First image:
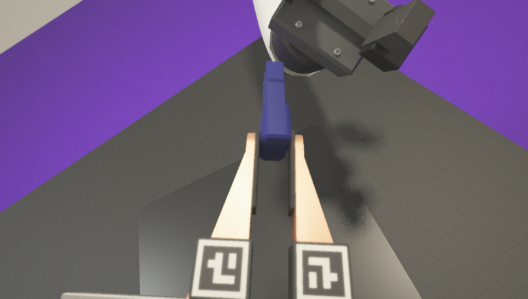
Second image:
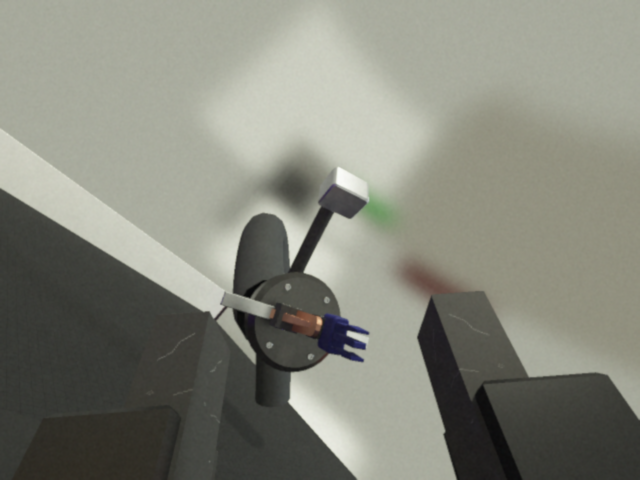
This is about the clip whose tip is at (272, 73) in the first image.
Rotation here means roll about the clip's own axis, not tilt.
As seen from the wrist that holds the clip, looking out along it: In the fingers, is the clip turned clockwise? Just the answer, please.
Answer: Yes
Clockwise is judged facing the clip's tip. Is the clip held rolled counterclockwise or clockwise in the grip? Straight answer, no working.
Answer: Counterclockwise
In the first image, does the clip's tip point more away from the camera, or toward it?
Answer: Away
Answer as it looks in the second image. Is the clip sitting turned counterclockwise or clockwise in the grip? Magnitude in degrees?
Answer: Counterclockwise, 5.3°
